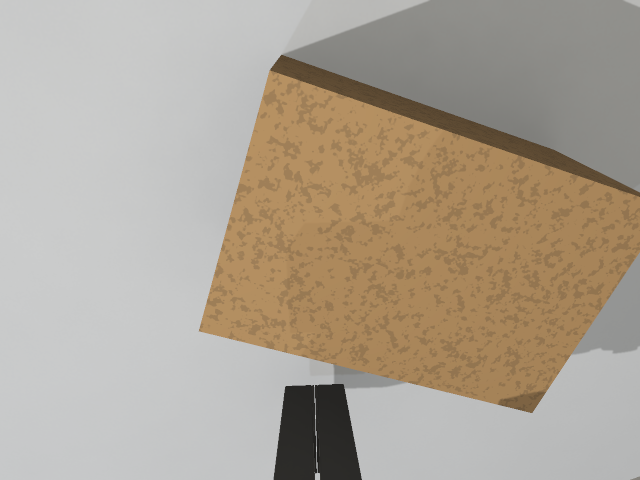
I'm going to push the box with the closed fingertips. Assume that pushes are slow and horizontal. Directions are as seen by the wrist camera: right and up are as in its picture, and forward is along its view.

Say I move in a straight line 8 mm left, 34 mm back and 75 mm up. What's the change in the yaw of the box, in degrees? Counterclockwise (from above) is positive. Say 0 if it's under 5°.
-46
